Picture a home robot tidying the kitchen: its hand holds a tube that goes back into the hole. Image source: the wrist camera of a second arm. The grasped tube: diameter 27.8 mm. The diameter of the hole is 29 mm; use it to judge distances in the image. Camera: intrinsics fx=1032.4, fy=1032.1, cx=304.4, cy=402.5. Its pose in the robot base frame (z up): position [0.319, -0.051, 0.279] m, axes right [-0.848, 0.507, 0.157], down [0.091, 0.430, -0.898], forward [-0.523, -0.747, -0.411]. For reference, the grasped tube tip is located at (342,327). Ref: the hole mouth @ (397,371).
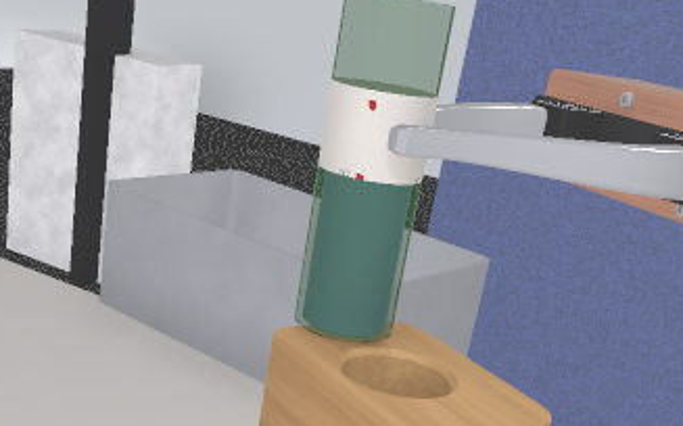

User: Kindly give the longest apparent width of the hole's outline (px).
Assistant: 112
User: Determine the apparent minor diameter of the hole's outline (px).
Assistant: 41
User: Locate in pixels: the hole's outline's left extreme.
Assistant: (342,361)
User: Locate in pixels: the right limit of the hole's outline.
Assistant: (452,382)
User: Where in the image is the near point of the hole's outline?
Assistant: (394,393)
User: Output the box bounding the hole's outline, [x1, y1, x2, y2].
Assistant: [342, 349, 452, 395]
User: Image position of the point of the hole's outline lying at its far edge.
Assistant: (399,352)
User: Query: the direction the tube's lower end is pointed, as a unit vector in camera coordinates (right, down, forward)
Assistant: [-0.15, 0.91, 0.38]
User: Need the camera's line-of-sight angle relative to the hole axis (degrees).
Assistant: 68
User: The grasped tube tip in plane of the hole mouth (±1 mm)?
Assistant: Yes
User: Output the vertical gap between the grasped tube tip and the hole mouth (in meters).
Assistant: 0.0008
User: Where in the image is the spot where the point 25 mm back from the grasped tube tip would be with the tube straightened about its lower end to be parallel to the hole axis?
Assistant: (358,241)
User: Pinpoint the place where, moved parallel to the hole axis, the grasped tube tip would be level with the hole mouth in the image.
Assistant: (342,329)
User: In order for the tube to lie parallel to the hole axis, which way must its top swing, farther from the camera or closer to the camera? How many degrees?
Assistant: 2 deg closer
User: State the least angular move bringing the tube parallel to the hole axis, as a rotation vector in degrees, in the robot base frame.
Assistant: [-2, 1, 0]
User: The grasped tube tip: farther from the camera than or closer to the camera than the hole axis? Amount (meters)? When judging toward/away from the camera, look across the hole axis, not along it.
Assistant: 0.0234 m farther
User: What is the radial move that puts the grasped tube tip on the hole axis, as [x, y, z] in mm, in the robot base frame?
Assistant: [1.2, 28.8, 0.0]
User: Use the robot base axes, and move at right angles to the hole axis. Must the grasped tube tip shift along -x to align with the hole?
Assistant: No
